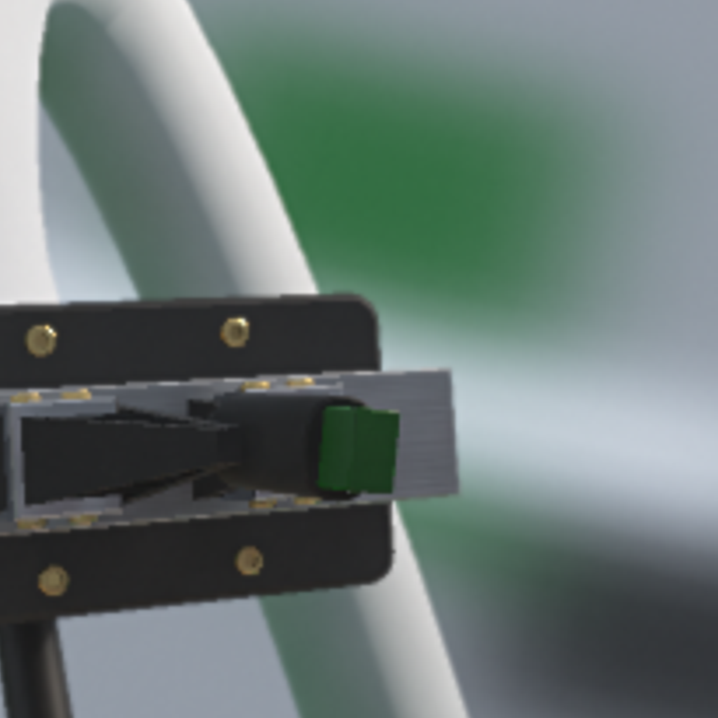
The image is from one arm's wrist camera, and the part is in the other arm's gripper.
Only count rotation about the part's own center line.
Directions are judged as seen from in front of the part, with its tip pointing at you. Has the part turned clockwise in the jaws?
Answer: Yes

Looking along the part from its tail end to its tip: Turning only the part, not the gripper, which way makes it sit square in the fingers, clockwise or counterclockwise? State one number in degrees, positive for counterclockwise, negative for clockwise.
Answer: -9

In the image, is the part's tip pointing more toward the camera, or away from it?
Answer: Toward

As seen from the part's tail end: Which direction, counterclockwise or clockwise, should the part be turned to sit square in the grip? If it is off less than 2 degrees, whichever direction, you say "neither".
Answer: Clockwise

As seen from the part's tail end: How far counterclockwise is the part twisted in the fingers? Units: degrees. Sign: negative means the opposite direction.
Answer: 9
